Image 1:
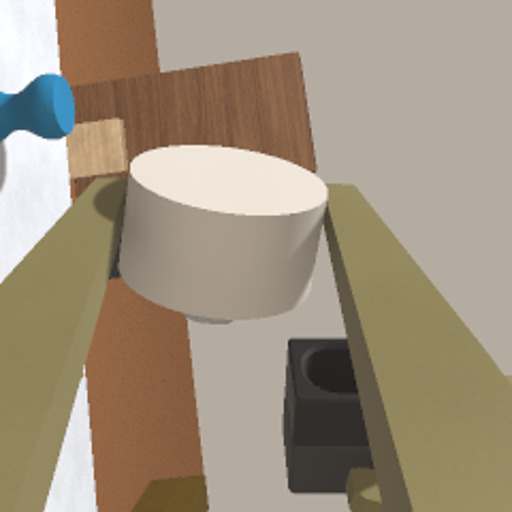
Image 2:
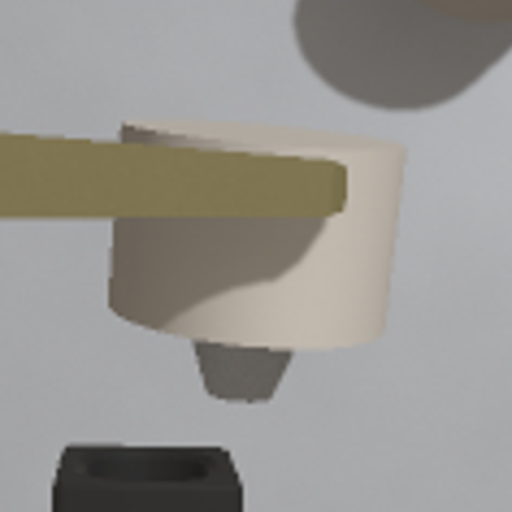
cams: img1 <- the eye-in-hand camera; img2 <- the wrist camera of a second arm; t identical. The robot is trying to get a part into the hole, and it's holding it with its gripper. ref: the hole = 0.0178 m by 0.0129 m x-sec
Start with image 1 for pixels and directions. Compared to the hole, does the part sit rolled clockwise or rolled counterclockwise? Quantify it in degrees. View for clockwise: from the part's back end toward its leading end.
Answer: 1° clockwise

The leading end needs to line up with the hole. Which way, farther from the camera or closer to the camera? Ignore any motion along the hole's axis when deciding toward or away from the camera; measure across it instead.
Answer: Closer

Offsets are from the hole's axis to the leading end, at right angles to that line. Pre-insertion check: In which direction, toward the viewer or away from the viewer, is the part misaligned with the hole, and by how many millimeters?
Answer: Away from the viewer, 8.0 mm

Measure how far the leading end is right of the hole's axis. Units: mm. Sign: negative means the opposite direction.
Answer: -29.2

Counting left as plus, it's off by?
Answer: 29.2 mm

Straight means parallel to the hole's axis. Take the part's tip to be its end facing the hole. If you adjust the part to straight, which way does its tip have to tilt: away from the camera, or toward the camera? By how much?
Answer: Away from the camera, 4 degrees

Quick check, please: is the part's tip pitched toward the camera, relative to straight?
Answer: Yes
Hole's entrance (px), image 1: (349, 366)
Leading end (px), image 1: (209, 312)
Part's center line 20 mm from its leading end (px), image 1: (222, 226)
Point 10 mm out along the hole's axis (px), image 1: (353, 324)
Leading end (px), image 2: (237, 390)
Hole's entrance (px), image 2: (147, 464)
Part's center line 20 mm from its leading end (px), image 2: (253, 226)
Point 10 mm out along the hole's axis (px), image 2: (149, 367)
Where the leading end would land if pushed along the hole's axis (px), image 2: (236, 425)
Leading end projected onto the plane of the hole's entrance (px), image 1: (208, 329)

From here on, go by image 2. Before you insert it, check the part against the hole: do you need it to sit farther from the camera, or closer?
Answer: Closer

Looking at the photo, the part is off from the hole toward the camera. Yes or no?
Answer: No
